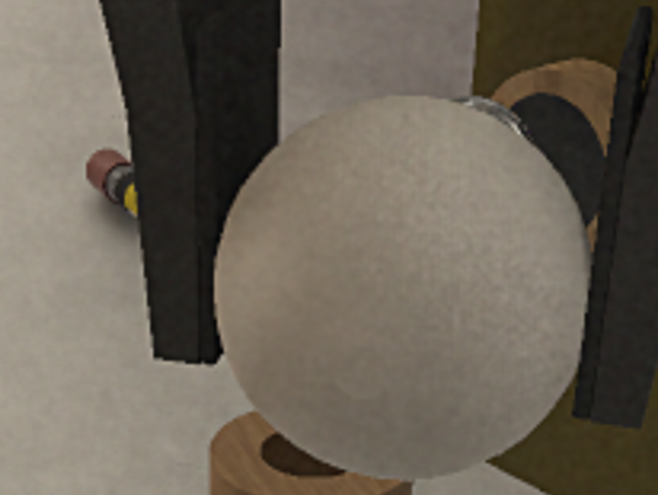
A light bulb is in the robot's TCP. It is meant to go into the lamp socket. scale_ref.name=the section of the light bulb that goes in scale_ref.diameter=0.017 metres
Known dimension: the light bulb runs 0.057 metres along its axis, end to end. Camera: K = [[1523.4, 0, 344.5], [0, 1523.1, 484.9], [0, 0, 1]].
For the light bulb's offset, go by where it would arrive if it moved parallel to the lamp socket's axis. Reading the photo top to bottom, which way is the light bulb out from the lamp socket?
Toward the top
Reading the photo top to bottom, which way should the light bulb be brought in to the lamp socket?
Toward the bottom
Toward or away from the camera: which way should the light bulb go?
Toward the camera
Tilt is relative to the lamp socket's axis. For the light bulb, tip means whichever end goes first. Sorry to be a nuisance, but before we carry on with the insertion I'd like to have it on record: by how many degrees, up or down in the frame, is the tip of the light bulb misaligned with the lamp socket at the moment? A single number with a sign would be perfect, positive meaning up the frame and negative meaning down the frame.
+15.4°
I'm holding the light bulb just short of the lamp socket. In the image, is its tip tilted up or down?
Up
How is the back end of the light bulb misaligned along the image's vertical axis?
Tilted down
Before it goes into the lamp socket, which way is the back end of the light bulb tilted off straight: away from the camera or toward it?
The back end is tilted 29.5° toward the camera.
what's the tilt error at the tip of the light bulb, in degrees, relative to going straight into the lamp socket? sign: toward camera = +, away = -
-29.5°
